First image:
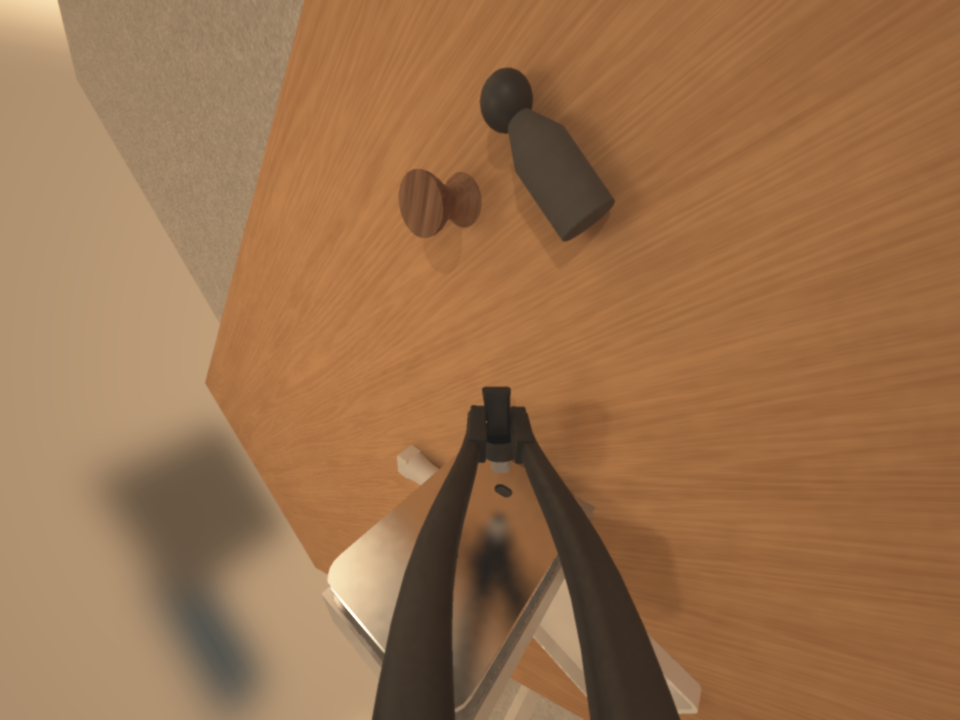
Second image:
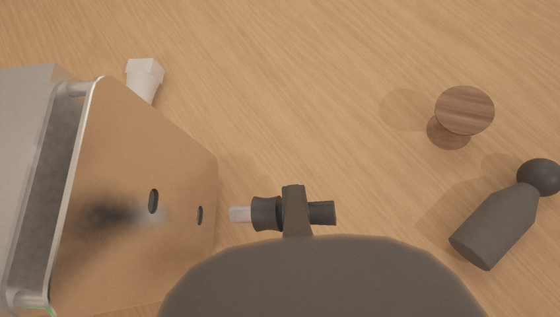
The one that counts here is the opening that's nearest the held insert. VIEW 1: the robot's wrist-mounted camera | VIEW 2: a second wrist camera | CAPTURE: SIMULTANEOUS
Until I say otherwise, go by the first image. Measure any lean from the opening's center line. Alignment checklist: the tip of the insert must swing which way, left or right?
left
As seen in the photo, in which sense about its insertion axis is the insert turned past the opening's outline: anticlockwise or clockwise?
anticlockwise
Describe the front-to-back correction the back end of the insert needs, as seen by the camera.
Leaning away from the camera
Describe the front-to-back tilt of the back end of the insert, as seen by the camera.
Leaning toward the camera
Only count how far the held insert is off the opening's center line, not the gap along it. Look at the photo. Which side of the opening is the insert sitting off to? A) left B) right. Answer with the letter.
A
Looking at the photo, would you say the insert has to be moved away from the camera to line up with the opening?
Yes
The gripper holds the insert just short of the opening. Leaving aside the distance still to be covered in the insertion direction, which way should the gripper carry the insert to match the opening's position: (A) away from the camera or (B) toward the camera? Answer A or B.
A
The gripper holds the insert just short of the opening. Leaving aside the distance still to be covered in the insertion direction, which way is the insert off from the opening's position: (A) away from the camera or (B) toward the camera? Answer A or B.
B
